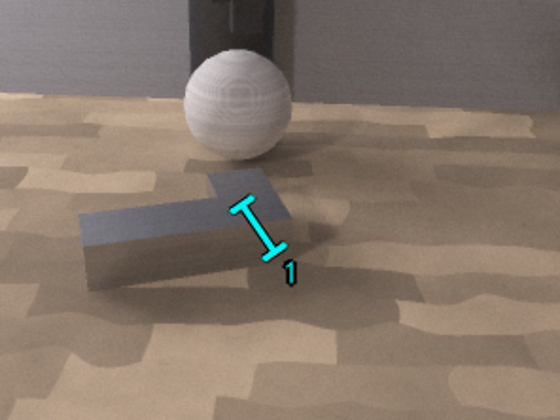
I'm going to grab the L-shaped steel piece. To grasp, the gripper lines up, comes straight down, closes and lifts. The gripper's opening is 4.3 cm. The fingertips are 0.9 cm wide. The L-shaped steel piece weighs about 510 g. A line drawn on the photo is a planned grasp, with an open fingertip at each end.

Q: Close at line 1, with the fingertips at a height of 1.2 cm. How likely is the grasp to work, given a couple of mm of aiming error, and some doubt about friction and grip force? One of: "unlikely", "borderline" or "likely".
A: unlikely
